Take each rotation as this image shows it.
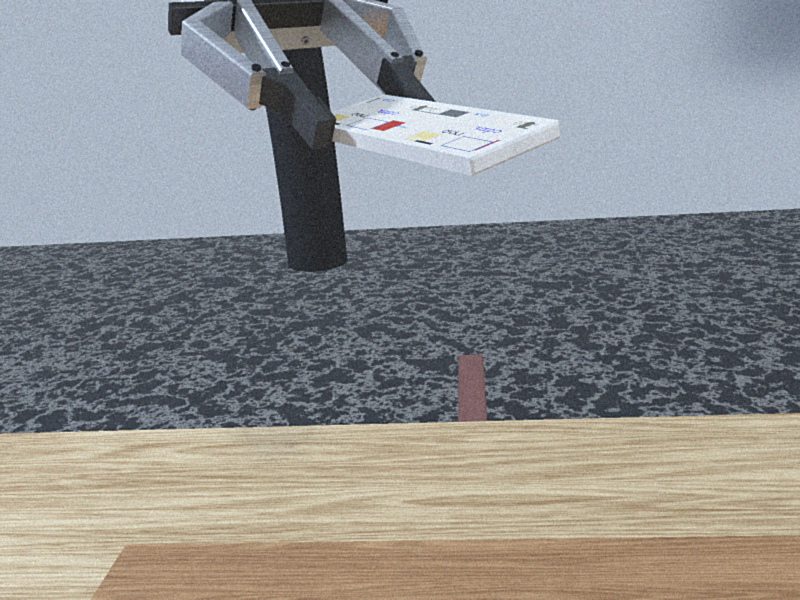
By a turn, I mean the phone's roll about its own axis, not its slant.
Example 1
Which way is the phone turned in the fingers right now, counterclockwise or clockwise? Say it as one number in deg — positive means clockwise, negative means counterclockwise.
-10
